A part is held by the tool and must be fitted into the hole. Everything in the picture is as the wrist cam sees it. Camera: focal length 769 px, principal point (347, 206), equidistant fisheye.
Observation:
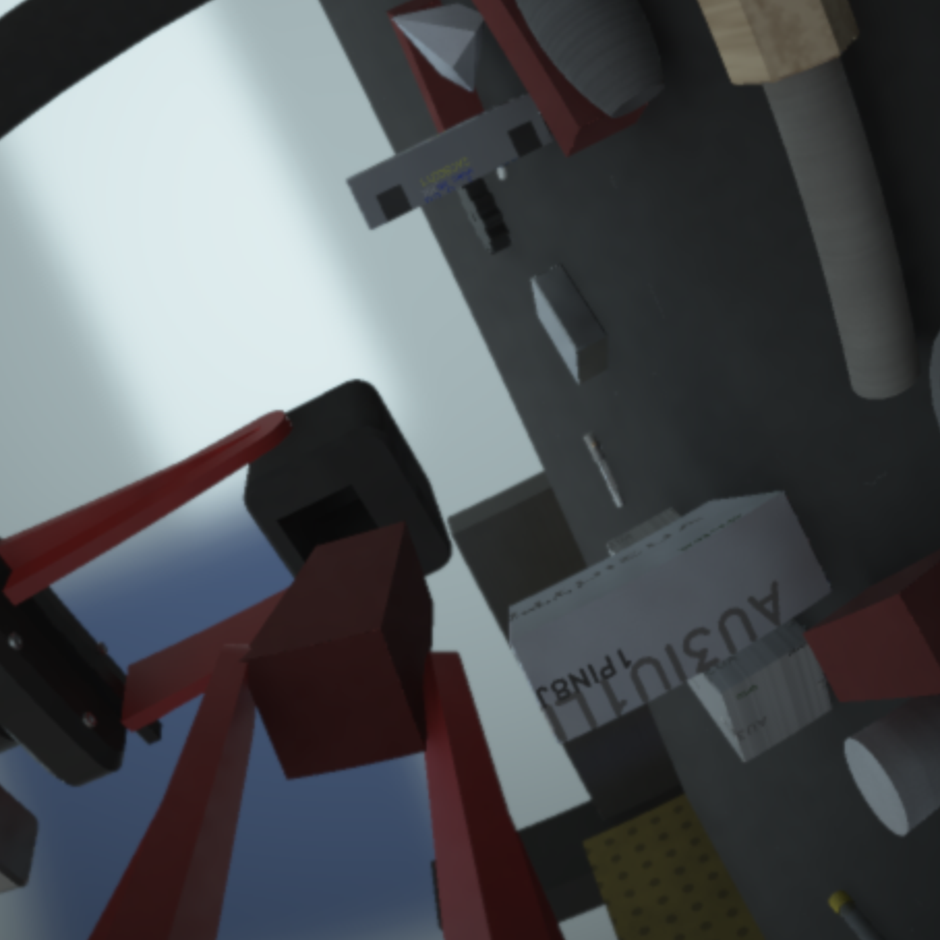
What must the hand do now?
Tilt the part's back end 8 deg to the right and 17 deg further from the camera, pivoting on its tip. Roll it 9 deg anticlockwise, as seen from its back end. Shift the part 8.8 mm to the left and 3.4 mm further from the camera. Then slide it straight in.

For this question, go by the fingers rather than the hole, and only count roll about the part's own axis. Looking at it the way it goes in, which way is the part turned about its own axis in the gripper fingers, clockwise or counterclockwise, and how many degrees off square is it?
20° counterclockwise

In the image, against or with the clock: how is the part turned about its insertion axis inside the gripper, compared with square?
against the clock
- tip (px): (375, 575)
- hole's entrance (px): (334, 534)
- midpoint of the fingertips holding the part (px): (340, 676)
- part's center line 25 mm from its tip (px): (364, 611)
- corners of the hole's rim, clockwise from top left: (276, 520), (351, 484), (390, 546), (317, 581)
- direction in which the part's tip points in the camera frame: [0.12, 0.18, 0.98]
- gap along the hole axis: 27.3 mm
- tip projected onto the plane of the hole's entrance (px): (366, 519)
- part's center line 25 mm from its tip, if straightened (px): (385, 640)
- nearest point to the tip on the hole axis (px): (338, 591)
